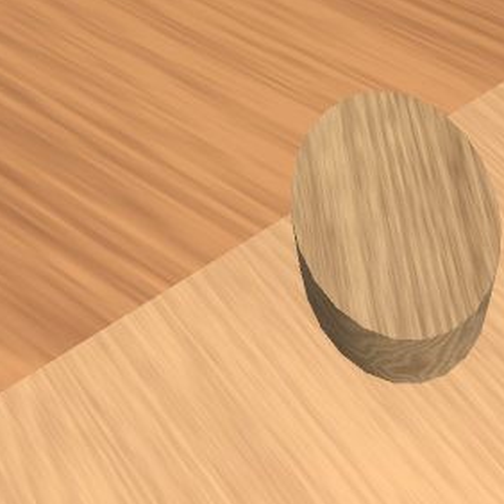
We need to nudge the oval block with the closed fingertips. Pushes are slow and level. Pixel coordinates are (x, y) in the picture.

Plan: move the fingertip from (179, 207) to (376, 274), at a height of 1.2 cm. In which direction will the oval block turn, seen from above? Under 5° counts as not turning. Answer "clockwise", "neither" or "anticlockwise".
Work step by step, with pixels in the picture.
In the picture, it goes mostly right.
The center of mass is at (393, 230).
The push's line passes below the center of mass.
Pushing right, below the center of mass, turns it counterclockwise.
Answer: anticlockwise
